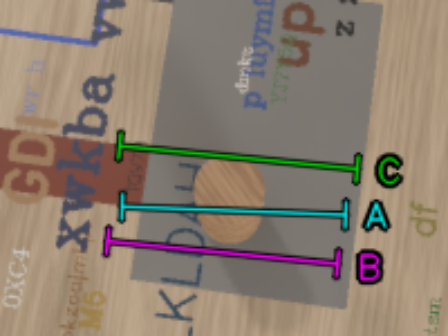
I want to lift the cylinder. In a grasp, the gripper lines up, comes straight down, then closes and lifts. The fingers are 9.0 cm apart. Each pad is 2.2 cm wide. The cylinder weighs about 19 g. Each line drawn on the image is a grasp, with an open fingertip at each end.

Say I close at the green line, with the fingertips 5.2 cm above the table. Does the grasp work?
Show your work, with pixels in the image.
Open fingertips: (119, 145) and (357, 168)
Way in: clear.
The fingers overlap it by 0.4 cm from their tips.
Width at the pads: 2.5 cm
Once gripped, the pads press on it about 15° from head-on.
Weight: about 19 g
Center of mass: (229, 201), 0.8 cm horizontally from the middle of where it's gripped
The pads can hold that.
Answer: Yes
